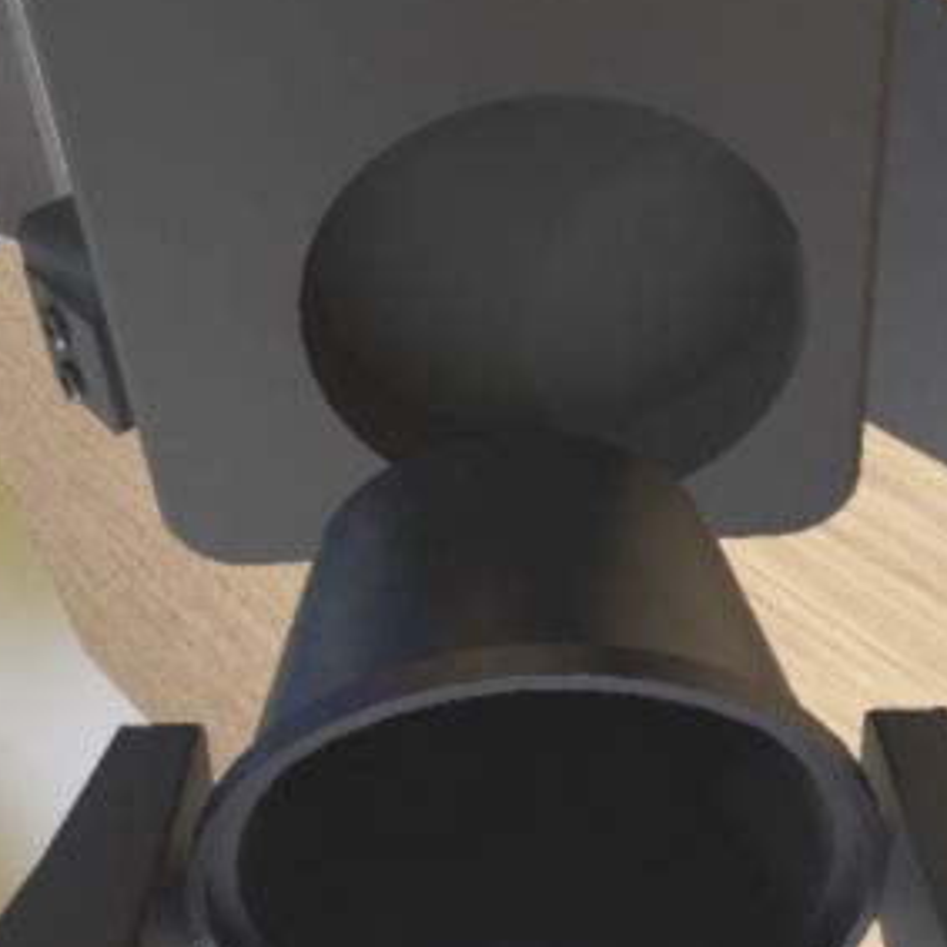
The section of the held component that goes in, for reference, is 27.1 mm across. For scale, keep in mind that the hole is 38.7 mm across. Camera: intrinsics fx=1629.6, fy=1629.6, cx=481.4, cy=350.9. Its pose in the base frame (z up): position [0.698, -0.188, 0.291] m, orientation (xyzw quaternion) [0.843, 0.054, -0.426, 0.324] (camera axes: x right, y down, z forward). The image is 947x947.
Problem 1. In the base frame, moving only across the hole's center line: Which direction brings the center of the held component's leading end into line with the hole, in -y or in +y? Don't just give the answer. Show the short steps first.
Move right ≈ 3.3 mm, along [0.64, -0.14, -0.76]
Move away from the camera ≈ -4.9 mm, along [-0.09, -0.99, 0.11]
y: 3.3 × -0.14 + -4.9 × -0.99 = 4.4 mm
=> +y

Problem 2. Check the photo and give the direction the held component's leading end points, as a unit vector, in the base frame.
[-0.79, 0.03, -0.62]

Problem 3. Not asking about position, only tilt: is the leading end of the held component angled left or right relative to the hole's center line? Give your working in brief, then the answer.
Leading end at [515, 583]
20 mm back along its center line: [534, 840]
If it were straight, that would be at [519, 836]
The difference has a component of 14.0 px right
At about 17.58 px/mm, that's 14.0 / 17.58 = 0.8 mm
Its tail end leans asin(0.8 / 20) = 2° that way, so its leading end points left
=> Left

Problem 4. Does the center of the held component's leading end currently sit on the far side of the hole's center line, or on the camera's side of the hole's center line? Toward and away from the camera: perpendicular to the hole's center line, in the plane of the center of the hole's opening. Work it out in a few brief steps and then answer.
Leading end at [515, 583], hole at [553, 321]
Gap along the axis ≈ 22.8 mm
Pushed straight in, it lands at [511, 373]
Its miss has a component of 50.8 px away from the camera
Scale that way ≈ 10.39 px/mm
Offset = 50.8 / 10.39 = 4.9 mm
=> Far side

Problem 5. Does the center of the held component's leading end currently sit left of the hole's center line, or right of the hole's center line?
Left

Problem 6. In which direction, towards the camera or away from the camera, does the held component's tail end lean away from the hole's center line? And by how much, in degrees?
Away, 1°

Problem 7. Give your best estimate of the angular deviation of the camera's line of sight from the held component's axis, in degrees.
47°

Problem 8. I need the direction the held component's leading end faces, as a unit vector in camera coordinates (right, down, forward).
[-0.04, -0.62, 0.78]

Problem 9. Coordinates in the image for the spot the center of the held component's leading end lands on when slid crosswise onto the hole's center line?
[564, 528]

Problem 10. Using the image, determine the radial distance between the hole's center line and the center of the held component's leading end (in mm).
5.9 mm
